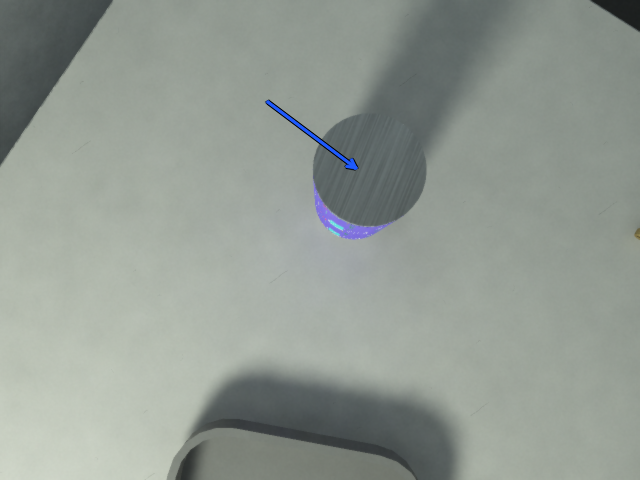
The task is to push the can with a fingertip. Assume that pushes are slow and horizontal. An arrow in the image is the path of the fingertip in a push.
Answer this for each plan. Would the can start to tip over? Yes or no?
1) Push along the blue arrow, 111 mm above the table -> Yes
